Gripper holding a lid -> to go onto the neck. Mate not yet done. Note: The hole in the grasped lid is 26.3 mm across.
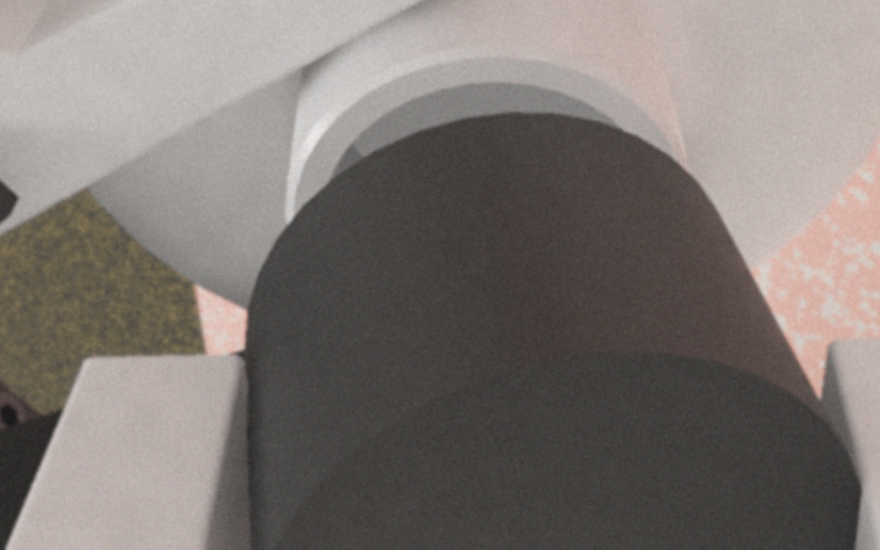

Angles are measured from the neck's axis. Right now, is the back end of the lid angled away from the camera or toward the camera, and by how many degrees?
Toward the camera, 4 degrees
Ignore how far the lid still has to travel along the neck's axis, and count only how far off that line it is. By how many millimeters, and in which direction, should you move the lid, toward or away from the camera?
2.5 mm toward the camera
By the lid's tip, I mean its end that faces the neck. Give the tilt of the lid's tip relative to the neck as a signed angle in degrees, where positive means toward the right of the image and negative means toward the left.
-8°
